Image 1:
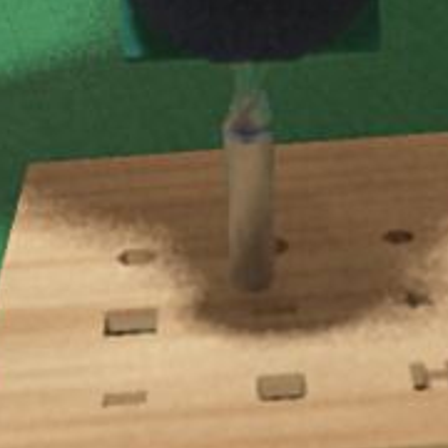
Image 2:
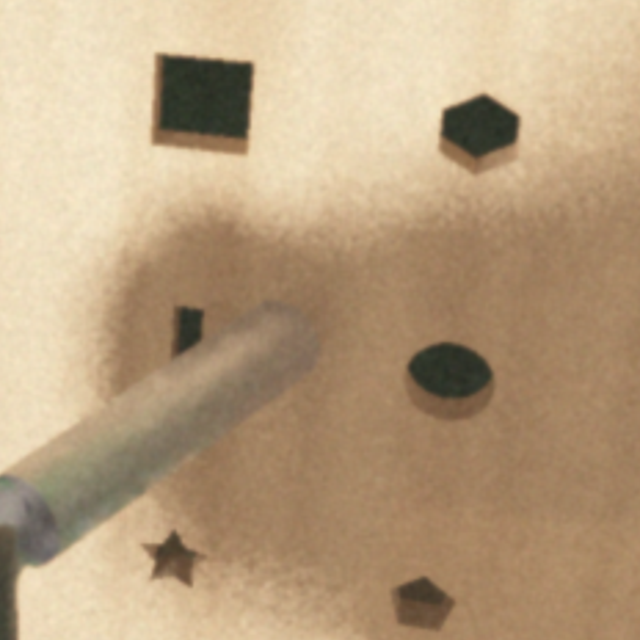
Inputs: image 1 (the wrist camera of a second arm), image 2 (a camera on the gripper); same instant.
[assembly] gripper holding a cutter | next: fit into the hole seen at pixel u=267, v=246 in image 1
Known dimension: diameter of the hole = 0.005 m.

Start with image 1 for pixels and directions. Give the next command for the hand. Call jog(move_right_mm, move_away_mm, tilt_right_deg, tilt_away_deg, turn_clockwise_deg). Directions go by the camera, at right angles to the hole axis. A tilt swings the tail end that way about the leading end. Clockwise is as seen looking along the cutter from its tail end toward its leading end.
jog(1.9, 9.2, -2, 25, 0)
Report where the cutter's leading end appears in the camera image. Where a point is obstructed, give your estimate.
(252, 277)
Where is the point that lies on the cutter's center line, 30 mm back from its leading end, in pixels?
(246, 80)
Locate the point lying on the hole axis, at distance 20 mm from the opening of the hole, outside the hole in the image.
(255, 82)
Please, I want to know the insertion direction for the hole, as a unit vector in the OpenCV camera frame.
[0.07, 0.89, 0.45]
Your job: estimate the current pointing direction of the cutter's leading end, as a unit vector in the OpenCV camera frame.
[0.02, 0.62, 0.78]
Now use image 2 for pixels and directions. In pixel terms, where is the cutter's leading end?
(287, 336)
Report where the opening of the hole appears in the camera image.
(449, 382)
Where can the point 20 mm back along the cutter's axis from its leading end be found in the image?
(71, 485)
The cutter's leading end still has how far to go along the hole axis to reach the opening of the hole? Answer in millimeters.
1.0 mm
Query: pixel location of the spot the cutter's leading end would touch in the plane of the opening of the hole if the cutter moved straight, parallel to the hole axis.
(289, 328)
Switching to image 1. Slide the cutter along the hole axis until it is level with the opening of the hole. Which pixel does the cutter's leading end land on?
(253, 285)
